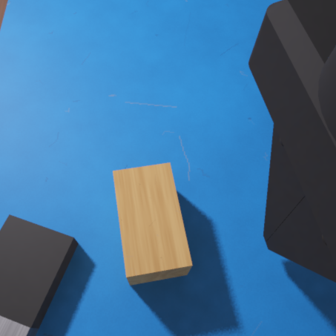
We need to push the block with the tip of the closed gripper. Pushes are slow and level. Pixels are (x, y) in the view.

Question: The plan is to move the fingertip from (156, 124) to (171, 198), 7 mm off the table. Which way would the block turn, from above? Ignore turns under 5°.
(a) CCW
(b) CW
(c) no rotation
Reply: b
